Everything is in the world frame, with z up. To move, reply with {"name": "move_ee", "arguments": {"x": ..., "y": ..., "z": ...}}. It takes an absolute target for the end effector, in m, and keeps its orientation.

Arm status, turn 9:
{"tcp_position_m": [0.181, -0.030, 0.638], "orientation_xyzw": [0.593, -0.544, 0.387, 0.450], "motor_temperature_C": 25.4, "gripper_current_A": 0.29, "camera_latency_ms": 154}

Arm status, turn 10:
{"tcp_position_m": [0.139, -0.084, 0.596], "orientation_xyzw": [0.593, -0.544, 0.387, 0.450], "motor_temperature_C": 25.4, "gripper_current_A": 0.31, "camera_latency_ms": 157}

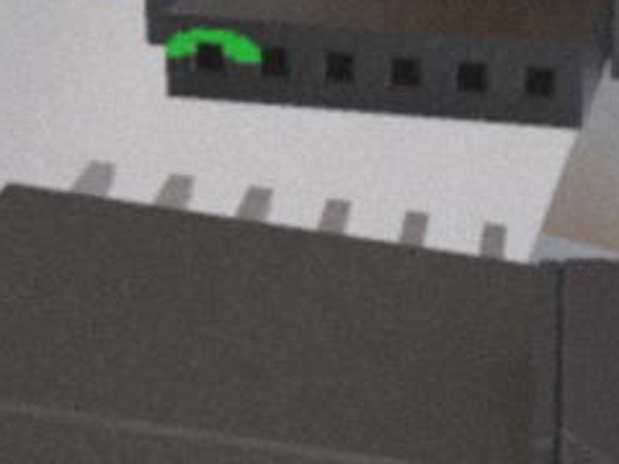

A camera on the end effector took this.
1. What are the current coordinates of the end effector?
[0.139, -0.084, 0.596]
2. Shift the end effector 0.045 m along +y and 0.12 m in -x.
{"name": "move_ee", "arguments": {"x": 0.019, "y": -0.039, "z": 0.596}}
